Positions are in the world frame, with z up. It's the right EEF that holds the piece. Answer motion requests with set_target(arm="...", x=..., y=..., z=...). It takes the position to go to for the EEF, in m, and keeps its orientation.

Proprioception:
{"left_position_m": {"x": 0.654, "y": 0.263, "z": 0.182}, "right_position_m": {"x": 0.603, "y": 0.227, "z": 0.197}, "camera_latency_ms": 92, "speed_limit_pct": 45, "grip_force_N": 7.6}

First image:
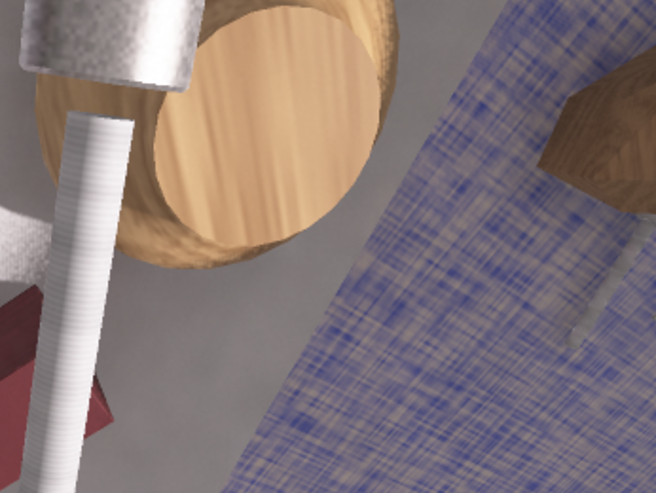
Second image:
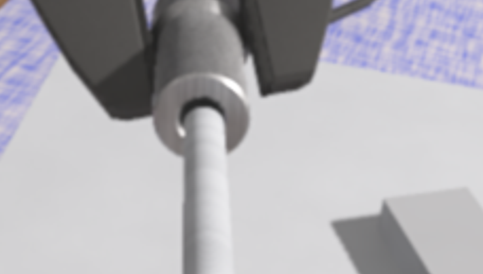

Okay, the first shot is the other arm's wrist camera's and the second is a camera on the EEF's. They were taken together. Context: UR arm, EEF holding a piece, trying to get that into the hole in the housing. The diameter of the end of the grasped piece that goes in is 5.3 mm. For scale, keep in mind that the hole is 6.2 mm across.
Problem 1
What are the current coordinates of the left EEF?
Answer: {"x": 0.654, "y": 0.263, "z": 0.182}
